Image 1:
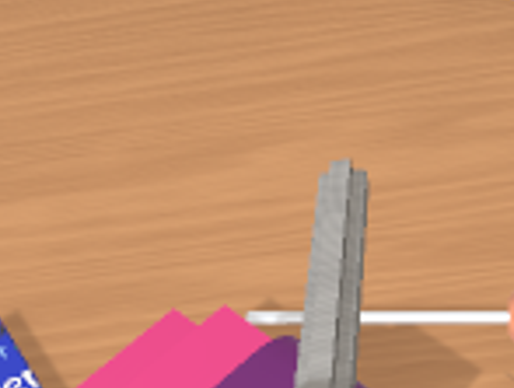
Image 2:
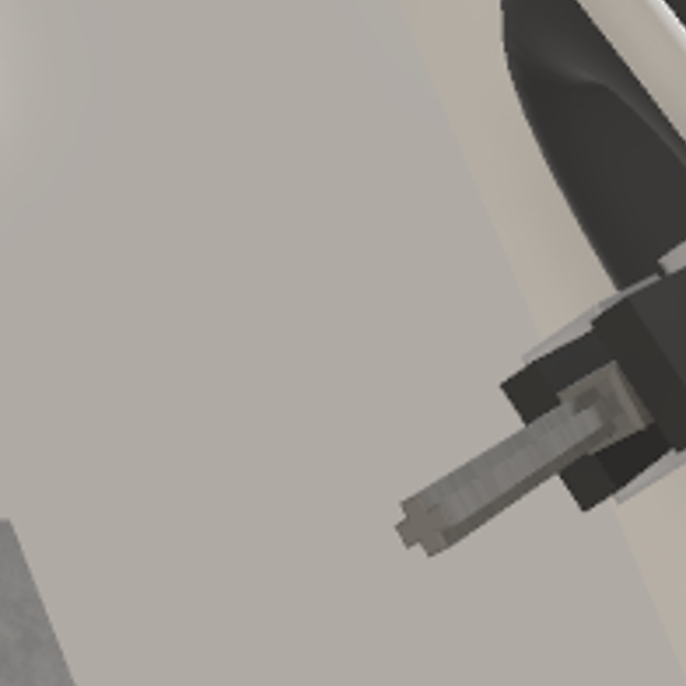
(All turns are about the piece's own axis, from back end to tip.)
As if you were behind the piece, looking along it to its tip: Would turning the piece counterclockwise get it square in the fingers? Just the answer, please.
no
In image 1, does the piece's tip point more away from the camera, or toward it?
away
